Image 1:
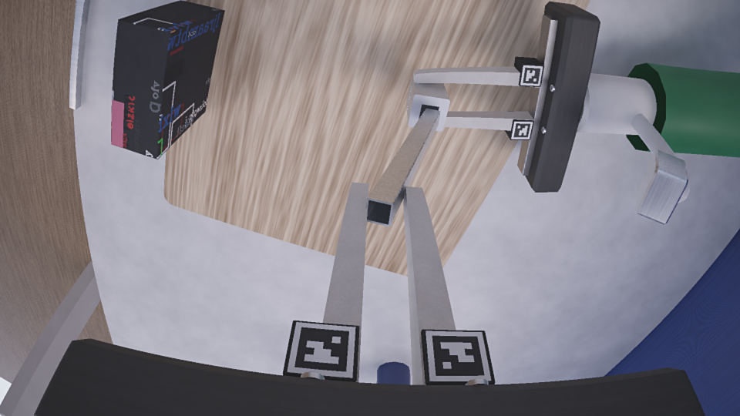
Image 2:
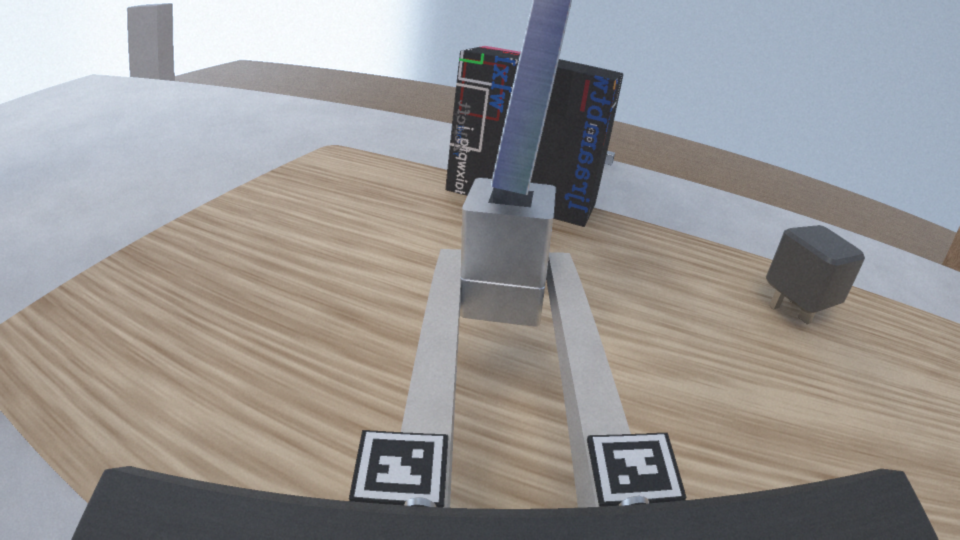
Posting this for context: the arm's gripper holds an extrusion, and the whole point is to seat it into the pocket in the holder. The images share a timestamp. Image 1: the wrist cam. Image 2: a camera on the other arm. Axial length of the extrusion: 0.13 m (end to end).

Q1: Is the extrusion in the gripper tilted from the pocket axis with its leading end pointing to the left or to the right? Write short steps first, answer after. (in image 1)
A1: Leading end at (431, 116)
50 mm back along its center line: (418, 141)
If it were straight, that would be at (440, 157)
The difference has a component of 18.4 px to the left
At about 1.84 px/mm, that's 18.4 / 1.84 = 10.0 mm
Its back end leans asin(10.0 / 50) = 12° that way, so its leading end points to the right
Answer: Right

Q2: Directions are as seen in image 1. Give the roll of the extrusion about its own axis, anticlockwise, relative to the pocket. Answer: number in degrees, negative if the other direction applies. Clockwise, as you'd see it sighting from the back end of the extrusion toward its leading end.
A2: 3

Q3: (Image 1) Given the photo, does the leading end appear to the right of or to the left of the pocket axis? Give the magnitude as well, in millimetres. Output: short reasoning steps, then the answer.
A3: Leading end at (431, 116), pocket at (428, 113)
Gap along the axis ≈ 3.2 mm
Pushed straight in, it lands at (431, 114)
Its miss has a component of 2.3 px to the right
Scale that way ≈ 1.52 px/mm
Offset = 2.3 / 1.52 = 1.5 mm
Answer: 1.5 mm right

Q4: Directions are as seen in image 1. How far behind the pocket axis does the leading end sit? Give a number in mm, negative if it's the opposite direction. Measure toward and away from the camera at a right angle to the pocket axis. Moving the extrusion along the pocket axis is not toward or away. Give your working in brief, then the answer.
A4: Image 1: leading end at (431, 116), pocket at (428, 113)
Image 2: leading end at (509, 188), pocket at (511, 196)
Let g be the gap along the axis, d the offset away from image 1's camera, and s the offset to the right in image 1
s ≈ 1.5 mm
In image 1 it looks 2.6 mm out along the axis: 0.44 g + 0.9 d - 0.01 s = 2.6
In image 2 it looks 2.2 mm out along the axis: 0.92 g - 0.12 d - 0.37 s = 2.2
Solving: g = 3.2 mm, d = 1.4 mm
Answer: 1.4

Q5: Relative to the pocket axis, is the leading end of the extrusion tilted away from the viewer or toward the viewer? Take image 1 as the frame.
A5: Away

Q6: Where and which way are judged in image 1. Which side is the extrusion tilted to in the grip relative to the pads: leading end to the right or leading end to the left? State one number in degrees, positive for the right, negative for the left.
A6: 15

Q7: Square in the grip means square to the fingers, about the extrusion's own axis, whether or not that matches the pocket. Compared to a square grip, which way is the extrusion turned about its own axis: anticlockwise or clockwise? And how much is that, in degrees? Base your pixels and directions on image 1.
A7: 1° clockwise

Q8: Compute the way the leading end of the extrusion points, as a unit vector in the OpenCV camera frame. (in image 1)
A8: [0.27, -0.46, 0.85]

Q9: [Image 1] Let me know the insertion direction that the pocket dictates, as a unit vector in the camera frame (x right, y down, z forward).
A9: [0.02, -0.62, 0.78]

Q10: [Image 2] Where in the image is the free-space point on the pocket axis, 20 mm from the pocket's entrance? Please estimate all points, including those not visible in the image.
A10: (516, 127)

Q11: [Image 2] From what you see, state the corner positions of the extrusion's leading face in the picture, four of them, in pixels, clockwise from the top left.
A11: (492, 182), (526, 190), (527, 195), (490, 186)

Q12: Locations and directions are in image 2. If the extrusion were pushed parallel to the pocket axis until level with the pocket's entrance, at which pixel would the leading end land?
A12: (508, 199)

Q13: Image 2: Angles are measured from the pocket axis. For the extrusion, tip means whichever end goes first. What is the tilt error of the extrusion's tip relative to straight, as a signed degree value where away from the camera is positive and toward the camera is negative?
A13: -15°

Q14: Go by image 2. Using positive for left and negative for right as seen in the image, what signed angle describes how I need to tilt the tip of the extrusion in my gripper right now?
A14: -9°

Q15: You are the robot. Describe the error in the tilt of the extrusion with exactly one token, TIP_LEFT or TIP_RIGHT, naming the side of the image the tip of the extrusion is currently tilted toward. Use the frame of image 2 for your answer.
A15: TIP_LEFT

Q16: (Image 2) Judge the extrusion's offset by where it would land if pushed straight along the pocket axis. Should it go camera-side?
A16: No.
